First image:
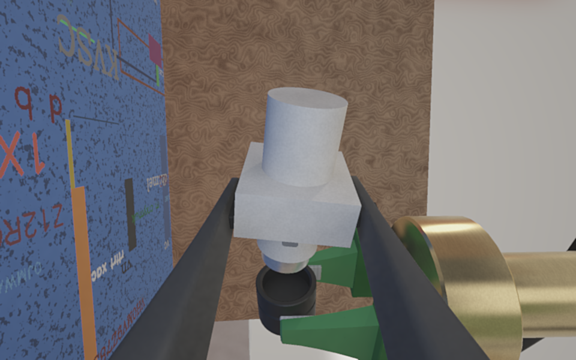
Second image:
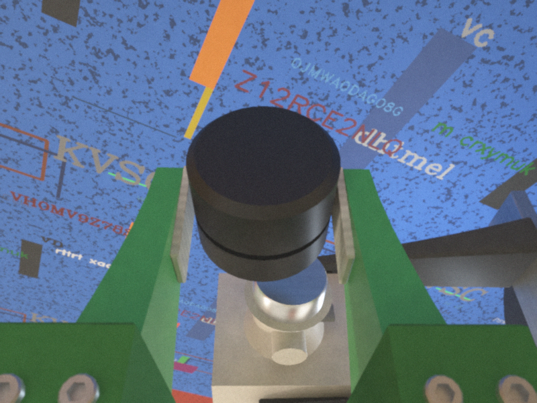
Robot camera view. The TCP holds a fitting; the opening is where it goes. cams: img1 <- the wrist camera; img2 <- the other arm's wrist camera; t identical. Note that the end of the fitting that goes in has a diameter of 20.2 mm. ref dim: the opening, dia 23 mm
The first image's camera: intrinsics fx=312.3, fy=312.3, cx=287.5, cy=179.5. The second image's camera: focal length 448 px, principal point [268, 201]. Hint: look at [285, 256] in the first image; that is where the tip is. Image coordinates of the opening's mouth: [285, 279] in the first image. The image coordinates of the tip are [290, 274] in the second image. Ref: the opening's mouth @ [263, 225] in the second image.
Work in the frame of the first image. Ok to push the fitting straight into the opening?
Not yet. Tilt the fitting's back end 8° left, pivoting on its tip. Move the fitting 7.5 mm away from the camera. Then guide it straight in.
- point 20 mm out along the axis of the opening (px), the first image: [284, 248]
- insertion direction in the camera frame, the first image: [0.02, 0.86, 0.51]
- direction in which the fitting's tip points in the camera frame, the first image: [-0.11, 0.87, 0.47]
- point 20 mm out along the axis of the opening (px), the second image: [262, 269]
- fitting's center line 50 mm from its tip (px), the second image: [278, 362]
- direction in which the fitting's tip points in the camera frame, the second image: [0.05, -0.72, -0.69]
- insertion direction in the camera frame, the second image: [0.01, -0.62, -0.79]
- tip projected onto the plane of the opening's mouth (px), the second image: [295, 226]
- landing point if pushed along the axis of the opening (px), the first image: [286, 292]

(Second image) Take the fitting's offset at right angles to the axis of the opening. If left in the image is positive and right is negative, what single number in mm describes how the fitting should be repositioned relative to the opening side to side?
+7.5 mm

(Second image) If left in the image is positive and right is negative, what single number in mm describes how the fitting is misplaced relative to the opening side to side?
-7.5 mm
